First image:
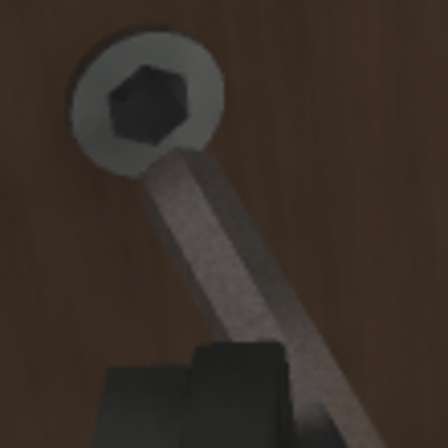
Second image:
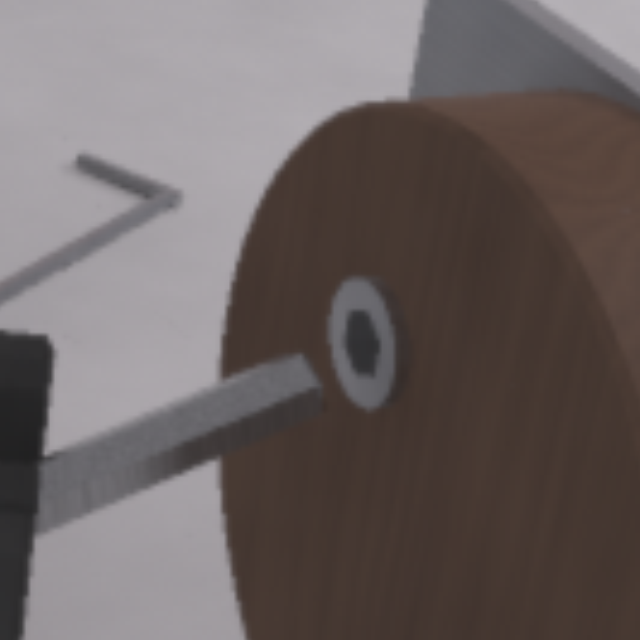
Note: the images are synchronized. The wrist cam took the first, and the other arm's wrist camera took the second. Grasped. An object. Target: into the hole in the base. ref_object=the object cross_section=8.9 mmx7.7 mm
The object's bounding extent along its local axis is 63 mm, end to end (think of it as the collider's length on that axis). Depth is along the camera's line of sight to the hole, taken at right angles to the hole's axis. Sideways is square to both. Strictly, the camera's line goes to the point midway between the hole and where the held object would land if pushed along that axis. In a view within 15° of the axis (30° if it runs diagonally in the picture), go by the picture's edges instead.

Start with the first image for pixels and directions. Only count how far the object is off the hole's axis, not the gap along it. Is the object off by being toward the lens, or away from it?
Away from the lens, 4.2 mm.
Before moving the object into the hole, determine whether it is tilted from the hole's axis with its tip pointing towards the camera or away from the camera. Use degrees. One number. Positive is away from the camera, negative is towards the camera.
-16
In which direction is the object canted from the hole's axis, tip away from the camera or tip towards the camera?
Towards
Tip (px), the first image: (174, 174)
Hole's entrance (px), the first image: (149, 105)
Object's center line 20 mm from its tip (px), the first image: (254, 315)
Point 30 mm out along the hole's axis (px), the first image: (255, 246)
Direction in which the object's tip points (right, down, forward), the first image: [-0.47, -0.70, 0.53]
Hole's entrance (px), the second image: (361, 343)
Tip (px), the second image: (309, 381)
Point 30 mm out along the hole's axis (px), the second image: (142, 368)
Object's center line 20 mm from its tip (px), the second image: (167, 441)
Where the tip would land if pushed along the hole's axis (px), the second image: (355, 375)
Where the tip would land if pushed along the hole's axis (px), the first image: (153, 146)
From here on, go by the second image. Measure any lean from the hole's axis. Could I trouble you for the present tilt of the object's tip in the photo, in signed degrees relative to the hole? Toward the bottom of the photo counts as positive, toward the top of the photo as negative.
-15°
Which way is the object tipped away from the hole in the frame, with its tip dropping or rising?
rising
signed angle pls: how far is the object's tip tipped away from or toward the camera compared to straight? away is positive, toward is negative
-8°
